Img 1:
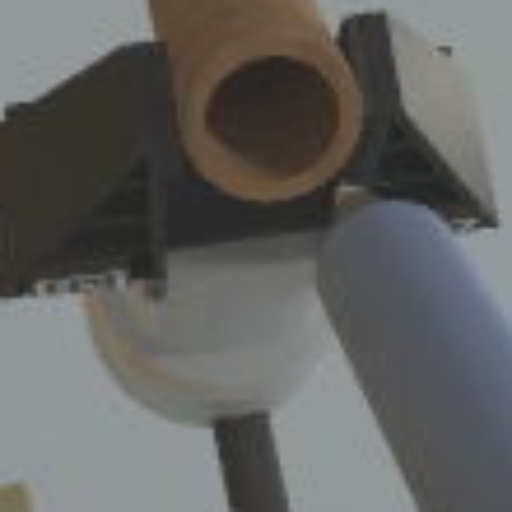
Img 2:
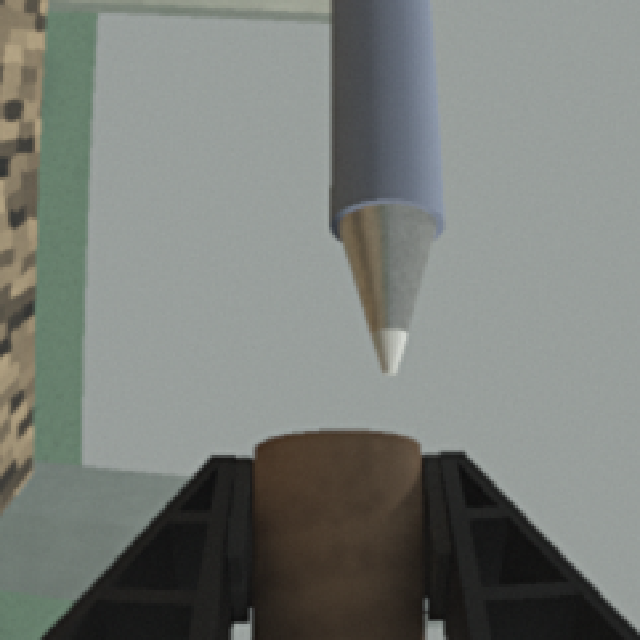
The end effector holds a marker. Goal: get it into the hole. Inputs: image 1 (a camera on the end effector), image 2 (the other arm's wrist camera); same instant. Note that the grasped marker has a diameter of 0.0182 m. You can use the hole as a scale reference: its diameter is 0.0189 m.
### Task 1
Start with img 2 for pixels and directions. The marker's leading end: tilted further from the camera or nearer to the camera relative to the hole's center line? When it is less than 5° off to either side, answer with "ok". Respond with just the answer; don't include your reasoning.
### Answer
ok
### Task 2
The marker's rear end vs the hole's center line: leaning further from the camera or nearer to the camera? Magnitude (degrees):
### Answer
2° further
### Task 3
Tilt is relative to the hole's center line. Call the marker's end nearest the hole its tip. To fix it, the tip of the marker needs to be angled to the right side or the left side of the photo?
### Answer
It needs to be angled to the right side.
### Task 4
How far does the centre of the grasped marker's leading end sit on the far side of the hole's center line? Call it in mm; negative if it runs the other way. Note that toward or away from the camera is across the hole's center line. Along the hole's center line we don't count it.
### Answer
-7
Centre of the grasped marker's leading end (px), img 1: (344, 190)
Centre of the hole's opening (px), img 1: (272, 120)
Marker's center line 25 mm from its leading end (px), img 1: (389, 271)
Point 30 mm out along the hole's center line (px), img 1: (311, 218)
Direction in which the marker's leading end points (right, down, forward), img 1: [-0.28, -0.30, 0.91]
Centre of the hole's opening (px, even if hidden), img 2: (337, 447)
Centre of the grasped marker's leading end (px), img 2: (389, 373)
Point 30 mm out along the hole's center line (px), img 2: (335, 266)
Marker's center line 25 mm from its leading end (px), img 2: (387, 223)
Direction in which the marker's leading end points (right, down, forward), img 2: [-0.05, 0.86, -0.52]
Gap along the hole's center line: 9 mm
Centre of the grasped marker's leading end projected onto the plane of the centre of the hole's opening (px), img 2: (391, 435)
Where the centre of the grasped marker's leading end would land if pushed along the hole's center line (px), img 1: (331, 161)
